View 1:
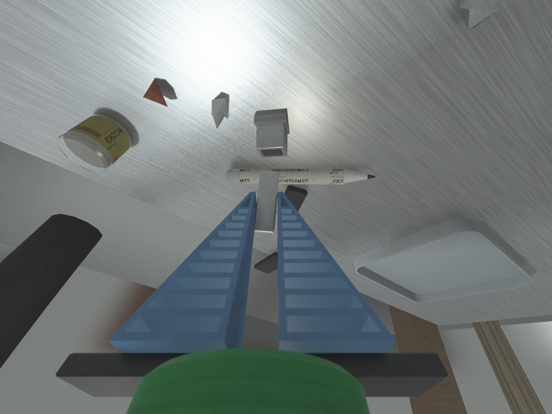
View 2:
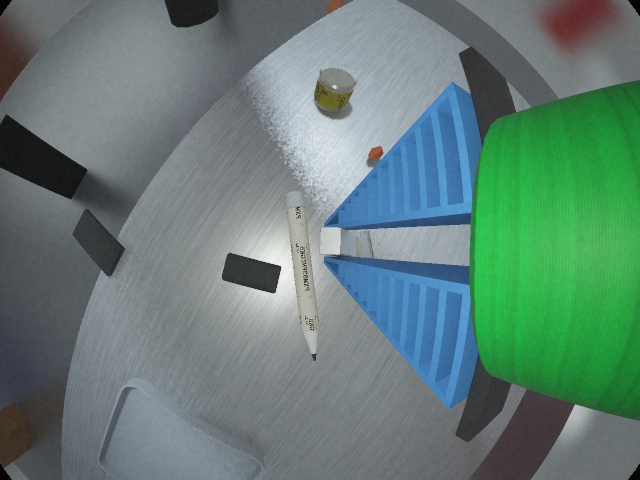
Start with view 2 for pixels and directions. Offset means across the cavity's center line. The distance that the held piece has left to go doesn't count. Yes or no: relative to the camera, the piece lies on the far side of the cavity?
No
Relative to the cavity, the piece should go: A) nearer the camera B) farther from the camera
B
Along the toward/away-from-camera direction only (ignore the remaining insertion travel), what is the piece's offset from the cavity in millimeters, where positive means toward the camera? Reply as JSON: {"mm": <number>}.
{"mm": 3.8}
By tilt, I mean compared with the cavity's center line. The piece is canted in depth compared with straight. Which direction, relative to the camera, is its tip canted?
Away from the camera
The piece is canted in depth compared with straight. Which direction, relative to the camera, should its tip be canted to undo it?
Toward the camera
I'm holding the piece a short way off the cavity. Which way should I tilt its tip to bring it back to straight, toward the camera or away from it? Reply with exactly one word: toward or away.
toward
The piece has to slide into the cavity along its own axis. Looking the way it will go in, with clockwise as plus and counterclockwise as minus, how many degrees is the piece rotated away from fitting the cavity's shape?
+11°
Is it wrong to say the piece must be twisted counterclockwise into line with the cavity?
No
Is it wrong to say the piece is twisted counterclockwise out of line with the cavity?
Yes
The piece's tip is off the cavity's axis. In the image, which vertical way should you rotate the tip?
Up
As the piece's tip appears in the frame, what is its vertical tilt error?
Tip tilted down
